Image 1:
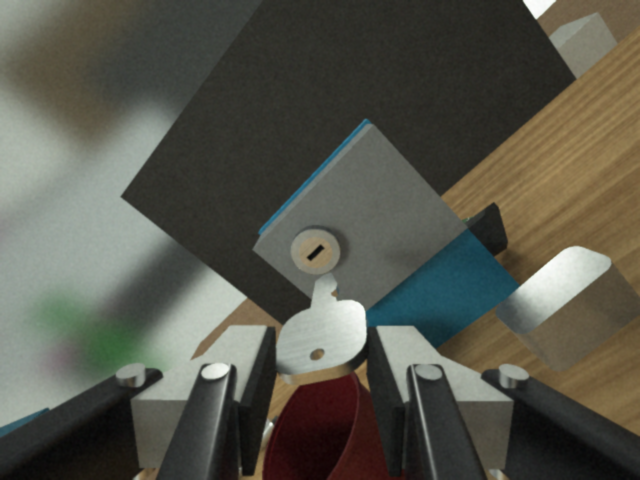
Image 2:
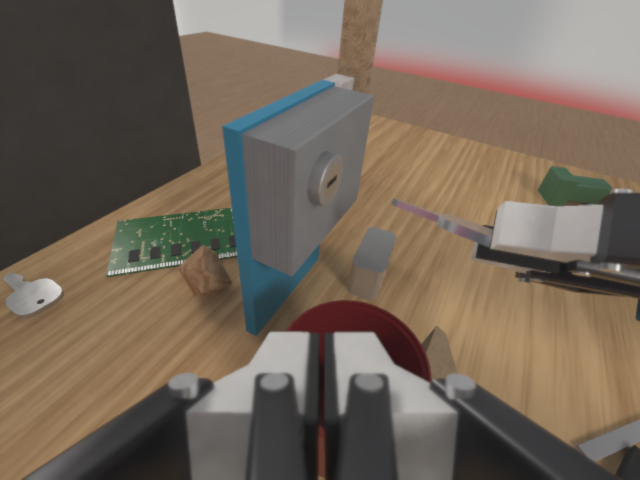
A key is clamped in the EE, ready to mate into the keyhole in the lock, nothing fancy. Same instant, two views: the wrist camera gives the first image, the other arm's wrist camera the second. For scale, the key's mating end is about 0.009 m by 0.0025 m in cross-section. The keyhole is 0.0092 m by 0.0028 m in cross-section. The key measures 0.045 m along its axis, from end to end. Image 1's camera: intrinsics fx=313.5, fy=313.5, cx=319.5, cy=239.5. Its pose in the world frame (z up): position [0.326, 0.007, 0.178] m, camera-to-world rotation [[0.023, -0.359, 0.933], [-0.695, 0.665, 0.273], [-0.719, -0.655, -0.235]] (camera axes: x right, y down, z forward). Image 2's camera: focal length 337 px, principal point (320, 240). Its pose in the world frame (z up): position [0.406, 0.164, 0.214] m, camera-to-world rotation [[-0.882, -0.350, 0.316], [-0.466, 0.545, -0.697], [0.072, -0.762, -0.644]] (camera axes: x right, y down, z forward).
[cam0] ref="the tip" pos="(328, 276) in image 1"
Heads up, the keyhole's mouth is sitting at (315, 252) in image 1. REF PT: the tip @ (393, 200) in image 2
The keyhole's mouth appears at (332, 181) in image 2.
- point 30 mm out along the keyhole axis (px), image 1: (312, 286)
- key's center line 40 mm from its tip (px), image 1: (319, 359)
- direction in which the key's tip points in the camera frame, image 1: [0.08, -0.41, 0.91]
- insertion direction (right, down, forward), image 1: [0.02, -0.36, 0.93]
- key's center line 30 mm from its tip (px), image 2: (466, 228)
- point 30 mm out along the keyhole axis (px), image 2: (400, 204)
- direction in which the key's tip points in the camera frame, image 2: [-0.84, -0.39, 0.38]
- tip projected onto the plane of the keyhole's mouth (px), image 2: (336, 182)
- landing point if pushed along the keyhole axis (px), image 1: (328, 249)
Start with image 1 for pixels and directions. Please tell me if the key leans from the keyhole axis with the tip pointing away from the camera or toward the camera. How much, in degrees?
toward, 3°
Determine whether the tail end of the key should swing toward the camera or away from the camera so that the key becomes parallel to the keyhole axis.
toward
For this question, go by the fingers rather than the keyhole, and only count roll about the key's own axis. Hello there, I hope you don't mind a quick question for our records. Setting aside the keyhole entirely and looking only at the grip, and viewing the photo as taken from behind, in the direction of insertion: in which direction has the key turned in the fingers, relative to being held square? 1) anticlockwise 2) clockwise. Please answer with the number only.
1
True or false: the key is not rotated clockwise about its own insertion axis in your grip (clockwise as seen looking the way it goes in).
True
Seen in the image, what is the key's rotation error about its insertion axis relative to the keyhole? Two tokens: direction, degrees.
clockwise 26
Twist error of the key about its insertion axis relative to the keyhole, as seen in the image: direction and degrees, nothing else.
clockwise 26°
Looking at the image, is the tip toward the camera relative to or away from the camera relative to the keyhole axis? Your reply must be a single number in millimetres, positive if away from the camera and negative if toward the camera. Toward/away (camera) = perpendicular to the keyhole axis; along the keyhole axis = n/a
-2.0
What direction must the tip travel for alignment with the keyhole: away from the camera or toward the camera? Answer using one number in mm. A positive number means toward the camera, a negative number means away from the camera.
-2.0
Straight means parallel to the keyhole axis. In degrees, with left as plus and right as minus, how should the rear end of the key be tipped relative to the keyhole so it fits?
-3°
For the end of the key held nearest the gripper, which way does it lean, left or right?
left
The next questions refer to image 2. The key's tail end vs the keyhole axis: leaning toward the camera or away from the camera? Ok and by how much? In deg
toward, 4°
